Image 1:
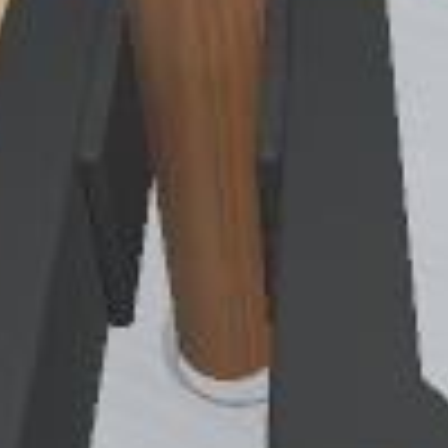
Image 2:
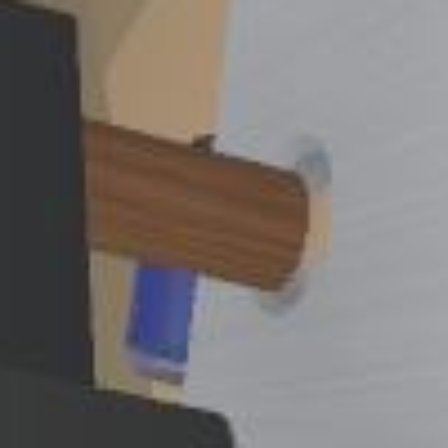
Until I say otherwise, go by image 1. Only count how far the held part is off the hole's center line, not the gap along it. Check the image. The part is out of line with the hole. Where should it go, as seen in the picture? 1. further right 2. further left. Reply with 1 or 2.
1
